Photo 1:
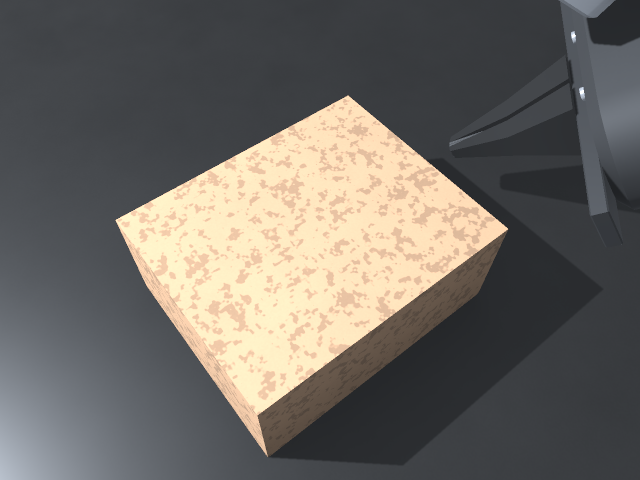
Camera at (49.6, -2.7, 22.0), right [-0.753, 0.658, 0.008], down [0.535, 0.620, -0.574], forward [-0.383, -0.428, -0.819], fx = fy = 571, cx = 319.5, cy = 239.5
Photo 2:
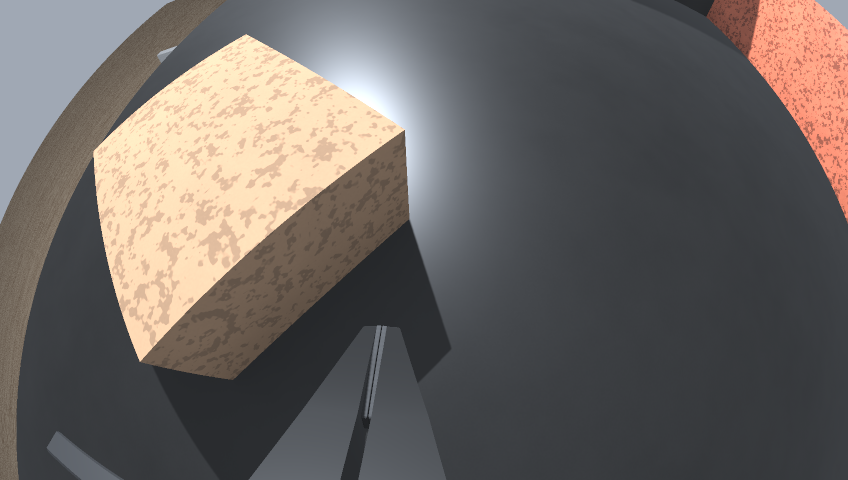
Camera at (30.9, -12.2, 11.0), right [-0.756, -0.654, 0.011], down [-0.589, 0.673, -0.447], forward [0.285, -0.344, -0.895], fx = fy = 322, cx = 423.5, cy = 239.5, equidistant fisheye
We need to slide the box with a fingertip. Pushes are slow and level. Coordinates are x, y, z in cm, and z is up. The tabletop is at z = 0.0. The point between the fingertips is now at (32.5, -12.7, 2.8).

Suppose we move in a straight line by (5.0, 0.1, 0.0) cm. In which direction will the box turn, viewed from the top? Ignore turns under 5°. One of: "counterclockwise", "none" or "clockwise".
none

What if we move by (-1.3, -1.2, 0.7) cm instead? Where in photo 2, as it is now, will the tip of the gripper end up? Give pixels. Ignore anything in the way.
(452, 324)

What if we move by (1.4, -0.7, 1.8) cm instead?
(350, 251)

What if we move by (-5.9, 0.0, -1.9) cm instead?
(533, 456)
